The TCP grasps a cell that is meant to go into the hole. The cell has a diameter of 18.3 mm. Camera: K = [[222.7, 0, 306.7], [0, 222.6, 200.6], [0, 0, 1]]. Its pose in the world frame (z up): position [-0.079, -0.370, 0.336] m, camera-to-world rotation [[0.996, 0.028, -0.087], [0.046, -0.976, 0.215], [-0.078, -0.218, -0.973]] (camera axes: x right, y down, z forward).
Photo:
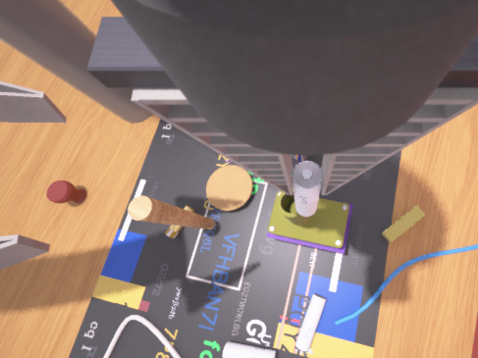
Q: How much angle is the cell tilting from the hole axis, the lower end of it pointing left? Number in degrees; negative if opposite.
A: +5
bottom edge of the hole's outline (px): [291, 213]
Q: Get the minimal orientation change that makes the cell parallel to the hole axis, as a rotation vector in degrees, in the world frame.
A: [6, -5, 0]
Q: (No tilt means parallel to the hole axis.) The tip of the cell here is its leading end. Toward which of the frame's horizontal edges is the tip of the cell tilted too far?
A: Toward the bottom edge
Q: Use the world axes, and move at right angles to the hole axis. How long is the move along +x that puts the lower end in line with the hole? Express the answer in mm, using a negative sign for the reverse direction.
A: -13.9
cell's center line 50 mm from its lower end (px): [307, 184]
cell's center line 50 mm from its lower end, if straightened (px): [299, 191]
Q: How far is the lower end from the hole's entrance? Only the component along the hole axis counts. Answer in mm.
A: Hard to tell from nearly end-on: roughly 0 to 9 mm. A side view would help.
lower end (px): [306, 206]
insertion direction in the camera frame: [0.08, 0.22, 0.97]
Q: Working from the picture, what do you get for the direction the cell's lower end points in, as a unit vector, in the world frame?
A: [-0.09, -0.10, -0.99]
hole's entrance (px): [291, 202]
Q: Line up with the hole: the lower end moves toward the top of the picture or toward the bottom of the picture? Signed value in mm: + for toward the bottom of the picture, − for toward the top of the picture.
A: -4.8
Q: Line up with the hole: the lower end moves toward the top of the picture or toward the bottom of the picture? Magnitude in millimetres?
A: up, 4.8 mm
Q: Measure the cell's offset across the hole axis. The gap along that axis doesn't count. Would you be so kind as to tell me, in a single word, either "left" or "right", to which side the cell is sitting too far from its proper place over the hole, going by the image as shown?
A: right
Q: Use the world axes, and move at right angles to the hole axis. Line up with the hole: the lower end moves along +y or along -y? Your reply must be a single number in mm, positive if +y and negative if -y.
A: +4.2
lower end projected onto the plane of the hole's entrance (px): [306, 207]
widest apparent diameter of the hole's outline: 22 px
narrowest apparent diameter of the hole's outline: 21 px
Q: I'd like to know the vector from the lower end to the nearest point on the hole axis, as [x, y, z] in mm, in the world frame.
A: [-13.9, 4.2, 0.0]
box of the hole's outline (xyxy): [280, 191, 302, 213]
